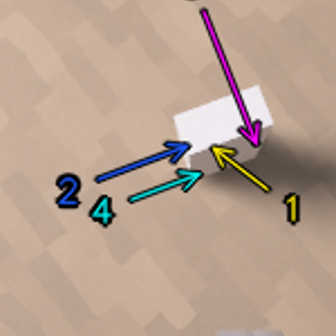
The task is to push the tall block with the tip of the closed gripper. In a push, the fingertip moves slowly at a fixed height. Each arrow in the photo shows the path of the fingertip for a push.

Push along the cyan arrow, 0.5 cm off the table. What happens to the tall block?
It slides, and turns counterclockwise by about 10° (seen from above).
